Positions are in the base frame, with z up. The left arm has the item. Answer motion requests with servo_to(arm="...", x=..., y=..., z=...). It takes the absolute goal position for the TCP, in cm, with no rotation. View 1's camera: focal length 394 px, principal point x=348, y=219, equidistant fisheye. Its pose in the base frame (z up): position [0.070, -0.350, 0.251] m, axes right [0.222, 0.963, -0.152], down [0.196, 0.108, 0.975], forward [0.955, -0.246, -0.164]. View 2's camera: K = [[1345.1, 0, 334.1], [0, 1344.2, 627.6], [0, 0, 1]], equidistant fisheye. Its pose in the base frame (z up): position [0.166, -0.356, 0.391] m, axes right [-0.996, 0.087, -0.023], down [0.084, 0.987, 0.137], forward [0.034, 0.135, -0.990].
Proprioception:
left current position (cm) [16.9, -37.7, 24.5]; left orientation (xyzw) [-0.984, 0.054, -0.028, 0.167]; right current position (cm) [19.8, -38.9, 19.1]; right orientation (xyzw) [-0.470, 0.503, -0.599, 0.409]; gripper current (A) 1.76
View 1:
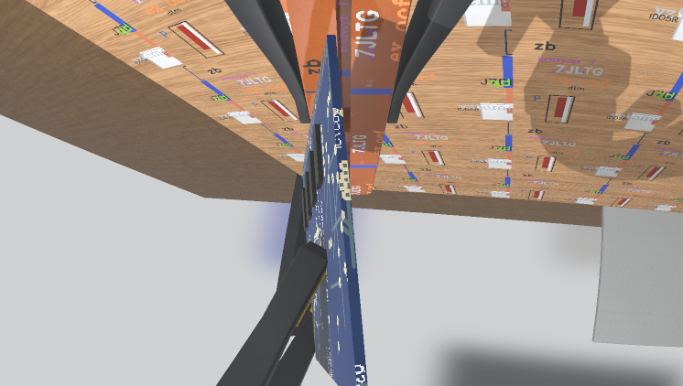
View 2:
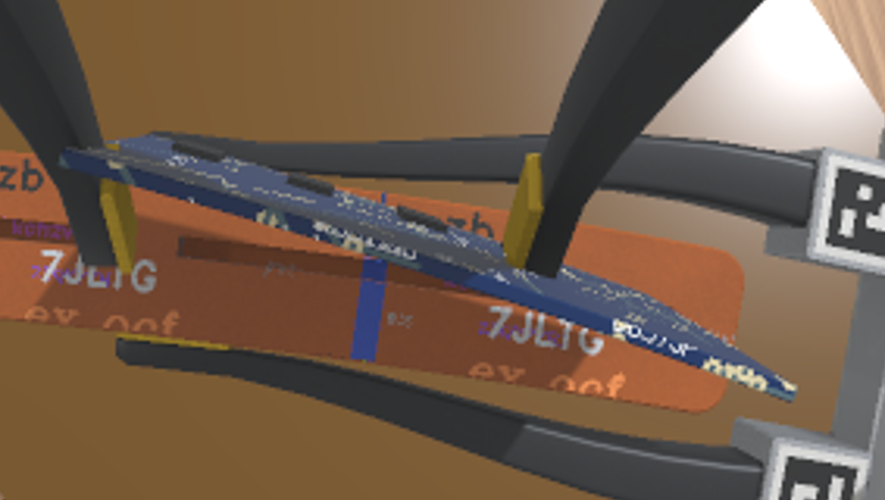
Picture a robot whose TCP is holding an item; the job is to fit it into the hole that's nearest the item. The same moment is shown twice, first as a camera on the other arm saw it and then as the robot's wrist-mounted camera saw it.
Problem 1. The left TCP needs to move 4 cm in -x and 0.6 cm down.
servo_to(arm="left", x=12.9, y=-37.7, z=23.9)
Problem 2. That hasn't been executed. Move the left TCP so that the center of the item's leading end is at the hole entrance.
servo_to(arm="left", x=16.6, y=-37.0, z=23.3)
